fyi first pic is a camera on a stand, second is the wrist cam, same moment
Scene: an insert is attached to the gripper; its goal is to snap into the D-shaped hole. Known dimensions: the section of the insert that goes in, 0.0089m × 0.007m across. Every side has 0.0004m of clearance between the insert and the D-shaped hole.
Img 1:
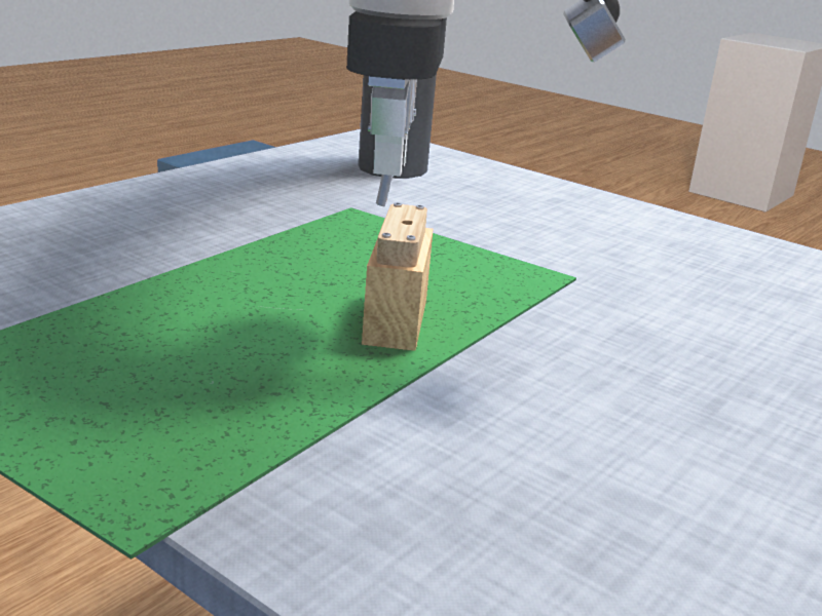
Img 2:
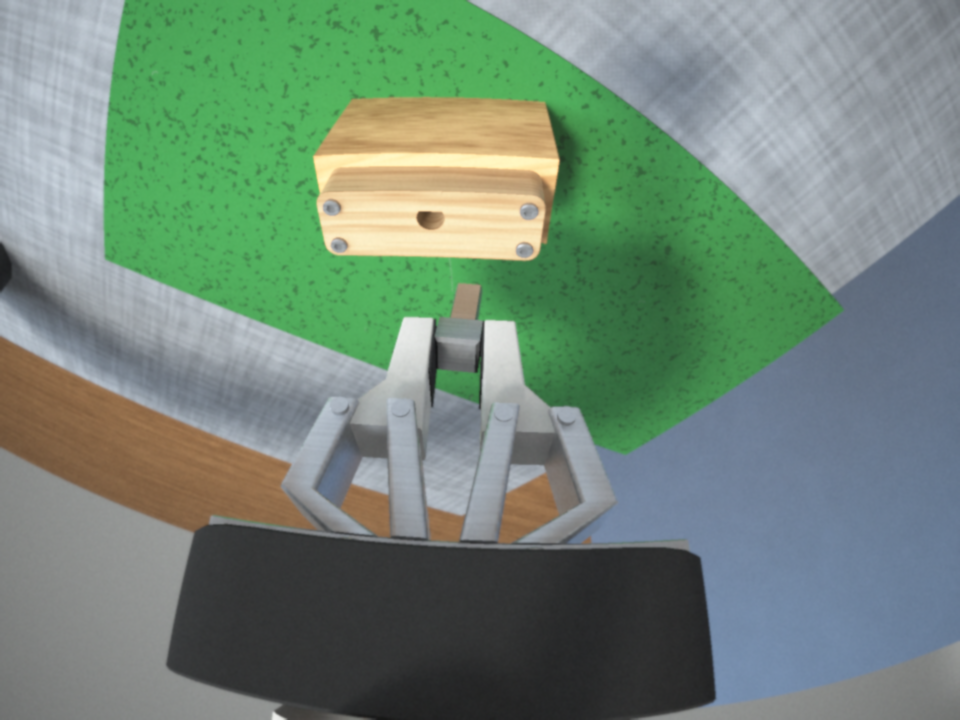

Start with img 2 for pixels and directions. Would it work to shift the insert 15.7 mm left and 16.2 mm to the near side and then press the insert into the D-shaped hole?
No. Swing the insert's back end 5° right and 8° to the far side, pivoting on its tip. Then make that move, and push it straight in.
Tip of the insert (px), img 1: [381, 204]
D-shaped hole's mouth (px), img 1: [408, 222]
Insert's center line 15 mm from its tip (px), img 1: [386, 183]
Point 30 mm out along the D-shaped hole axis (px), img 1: [411, 180]
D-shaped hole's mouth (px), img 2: [430, 218]
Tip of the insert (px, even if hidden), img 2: [469, 289]
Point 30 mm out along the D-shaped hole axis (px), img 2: [419, 277]
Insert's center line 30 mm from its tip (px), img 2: [458, 348]
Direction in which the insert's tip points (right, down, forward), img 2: [0.09, -0.67, 0.73]
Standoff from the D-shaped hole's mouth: 15.4 mm
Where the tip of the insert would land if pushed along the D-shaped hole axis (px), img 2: [471, 260]
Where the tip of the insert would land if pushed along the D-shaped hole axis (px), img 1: [380, 226]
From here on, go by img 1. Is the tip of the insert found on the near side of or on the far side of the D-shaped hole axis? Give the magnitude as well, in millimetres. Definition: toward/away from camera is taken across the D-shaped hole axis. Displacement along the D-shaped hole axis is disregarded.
Near side, 12.4 mm
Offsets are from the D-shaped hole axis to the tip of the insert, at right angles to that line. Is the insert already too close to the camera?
Yes
